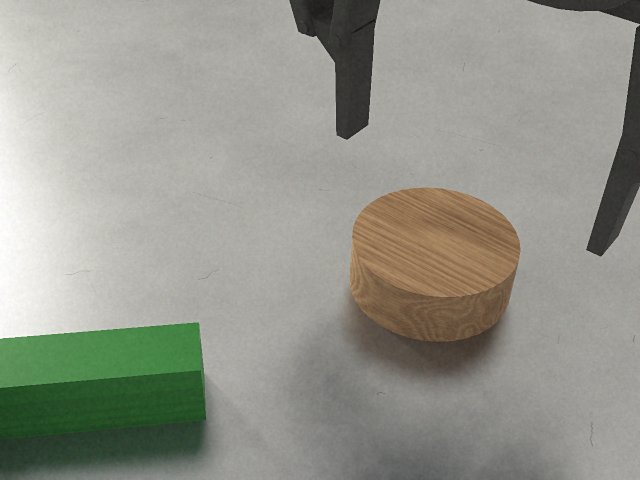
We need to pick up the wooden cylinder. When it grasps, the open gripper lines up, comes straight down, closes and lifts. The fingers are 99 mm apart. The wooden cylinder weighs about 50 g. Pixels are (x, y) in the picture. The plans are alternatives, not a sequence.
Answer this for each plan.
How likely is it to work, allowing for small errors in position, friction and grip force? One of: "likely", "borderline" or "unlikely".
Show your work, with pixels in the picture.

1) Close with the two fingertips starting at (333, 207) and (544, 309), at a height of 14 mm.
Way in: clear.
The fingers overlap it by 10 mm from their tips.
Width at the pads: 65 mm
Once gripped, the pads press on it head-on.
Weight: about 50 g
Center of mass: (432, 260), 1 mm horizontally from the middle of where it's gripped
The pads can hold that.
Answer: likely

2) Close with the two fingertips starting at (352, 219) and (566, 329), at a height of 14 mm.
Way in: clear.
The fingers overlap it by 10 mm from their tips.
Width at the pads: 65 mm
Once gripped, the pads press on it head-on.
Weight: about 50 g
Center of mass: (432, 260), 2 mm horizontally from the middle of where it's gripped
The pads can hold that.
Answer: likely

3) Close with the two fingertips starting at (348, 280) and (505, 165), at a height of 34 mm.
Way in: clear.
Between the pads: nothing. They close 10 mm short of it.
Answer: unlikely
